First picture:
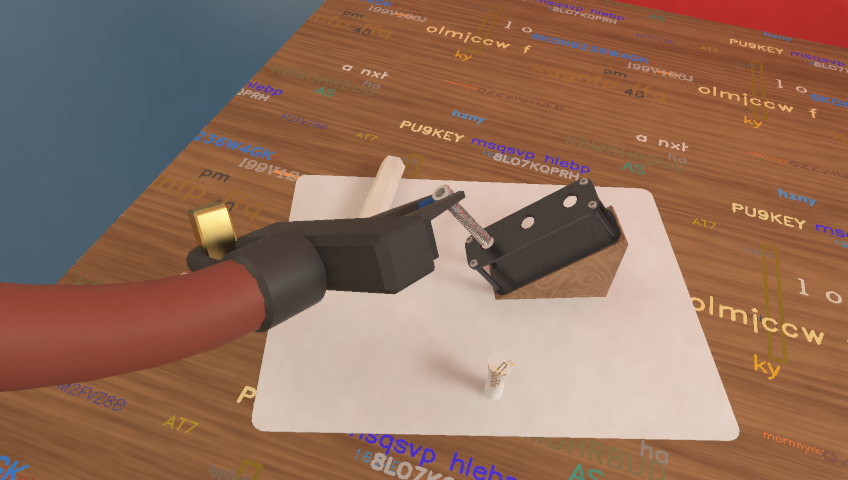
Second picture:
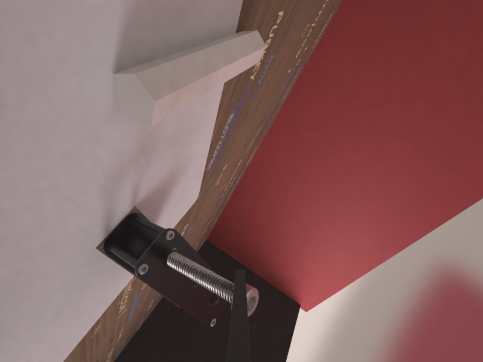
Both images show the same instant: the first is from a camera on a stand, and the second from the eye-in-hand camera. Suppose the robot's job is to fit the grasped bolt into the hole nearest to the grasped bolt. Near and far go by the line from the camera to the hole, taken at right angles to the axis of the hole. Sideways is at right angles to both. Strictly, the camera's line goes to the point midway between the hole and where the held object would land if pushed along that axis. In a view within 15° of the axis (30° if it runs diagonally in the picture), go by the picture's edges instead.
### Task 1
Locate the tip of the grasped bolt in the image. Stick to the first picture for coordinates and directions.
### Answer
(485, 240)

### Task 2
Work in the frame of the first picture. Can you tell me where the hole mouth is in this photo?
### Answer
(486, 241)

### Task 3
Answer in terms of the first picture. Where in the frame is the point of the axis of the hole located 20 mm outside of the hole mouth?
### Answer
(474, 228)

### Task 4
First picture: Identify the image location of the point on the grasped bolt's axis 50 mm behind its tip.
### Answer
(452, 205)

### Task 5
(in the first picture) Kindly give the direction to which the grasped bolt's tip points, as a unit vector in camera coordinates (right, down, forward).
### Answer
[0.56, 0.53, 0.64]

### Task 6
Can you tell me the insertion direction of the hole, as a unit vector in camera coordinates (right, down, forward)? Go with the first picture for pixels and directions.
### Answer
[0.56, 0.53, 0.64]

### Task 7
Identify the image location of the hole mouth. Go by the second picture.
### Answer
(170, 257)

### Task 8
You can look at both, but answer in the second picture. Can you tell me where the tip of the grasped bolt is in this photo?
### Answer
(172, 258)

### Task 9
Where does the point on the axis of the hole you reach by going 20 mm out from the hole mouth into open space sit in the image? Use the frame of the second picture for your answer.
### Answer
(190, 269)

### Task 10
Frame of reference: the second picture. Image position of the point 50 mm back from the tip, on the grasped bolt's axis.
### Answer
(228, 290)

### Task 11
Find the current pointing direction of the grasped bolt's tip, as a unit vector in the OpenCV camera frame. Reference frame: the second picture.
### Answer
[-0.78, -0.17, 0.60]

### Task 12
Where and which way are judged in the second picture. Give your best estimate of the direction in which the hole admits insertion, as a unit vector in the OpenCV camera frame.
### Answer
[-0.78, -0.17, 0.60]

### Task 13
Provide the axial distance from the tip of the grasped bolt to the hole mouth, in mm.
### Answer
1.7 mm

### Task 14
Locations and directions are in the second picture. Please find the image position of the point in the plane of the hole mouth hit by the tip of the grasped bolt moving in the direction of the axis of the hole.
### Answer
(170, 257)

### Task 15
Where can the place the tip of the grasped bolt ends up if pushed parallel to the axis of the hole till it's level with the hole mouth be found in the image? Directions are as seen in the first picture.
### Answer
(486, 241)
